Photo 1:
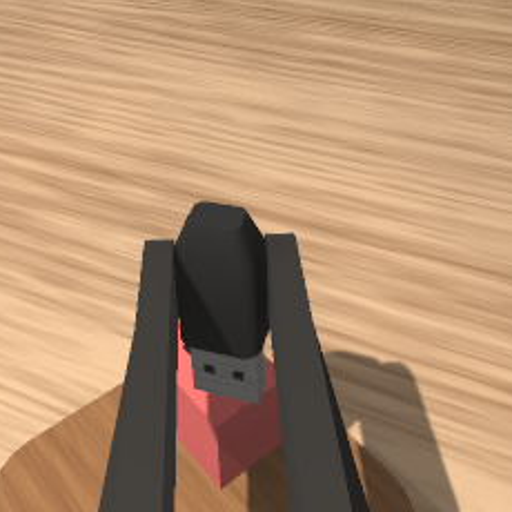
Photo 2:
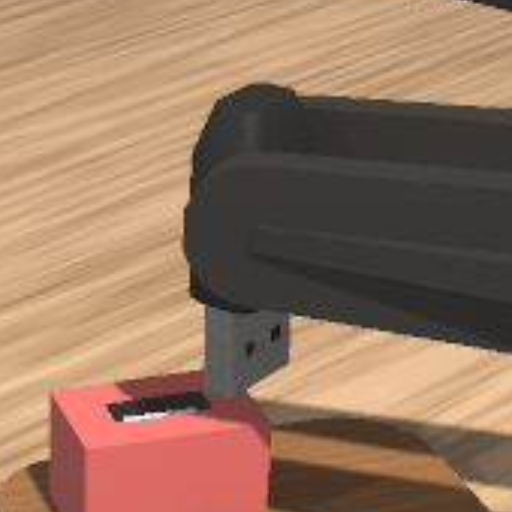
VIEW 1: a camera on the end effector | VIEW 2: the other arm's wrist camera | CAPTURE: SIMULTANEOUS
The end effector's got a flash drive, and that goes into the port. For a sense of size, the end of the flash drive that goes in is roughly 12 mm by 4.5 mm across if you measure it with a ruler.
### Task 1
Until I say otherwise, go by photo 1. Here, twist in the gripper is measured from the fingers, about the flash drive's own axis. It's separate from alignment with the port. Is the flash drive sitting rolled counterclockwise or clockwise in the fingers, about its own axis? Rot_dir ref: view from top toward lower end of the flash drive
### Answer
clockwise

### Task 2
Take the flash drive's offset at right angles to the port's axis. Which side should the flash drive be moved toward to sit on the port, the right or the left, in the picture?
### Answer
left

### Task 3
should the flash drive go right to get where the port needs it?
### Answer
no

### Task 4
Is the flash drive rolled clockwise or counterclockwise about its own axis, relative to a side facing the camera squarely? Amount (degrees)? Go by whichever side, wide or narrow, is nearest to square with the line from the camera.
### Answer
clockwise, 22 deg

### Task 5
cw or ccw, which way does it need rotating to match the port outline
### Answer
cw

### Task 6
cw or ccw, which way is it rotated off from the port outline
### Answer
ccw

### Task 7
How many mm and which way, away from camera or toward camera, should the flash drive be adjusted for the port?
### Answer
10.3 mm away from the camera.

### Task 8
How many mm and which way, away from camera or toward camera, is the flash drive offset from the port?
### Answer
10.3 mm toward the camera.

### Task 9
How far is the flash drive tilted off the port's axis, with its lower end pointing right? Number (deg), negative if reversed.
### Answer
1
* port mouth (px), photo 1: (212, 359)
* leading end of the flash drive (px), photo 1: (229, 387)
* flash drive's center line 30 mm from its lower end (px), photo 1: (219, 246)
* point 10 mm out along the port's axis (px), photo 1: (209, 318)
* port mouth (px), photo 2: (158, 406)
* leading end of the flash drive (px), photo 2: (246, 377)
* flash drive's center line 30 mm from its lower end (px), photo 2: (253, 146)
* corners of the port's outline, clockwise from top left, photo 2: (103, 404), (200, 390), (214, 408), (116, 422)
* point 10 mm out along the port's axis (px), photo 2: (161, 334)
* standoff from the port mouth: 4.3 mm
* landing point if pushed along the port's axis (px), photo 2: (244, 407)
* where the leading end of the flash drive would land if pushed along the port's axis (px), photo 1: (230, 405)

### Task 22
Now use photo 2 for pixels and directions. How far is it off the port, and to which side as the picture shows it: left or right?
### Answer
10.7 mm to the right
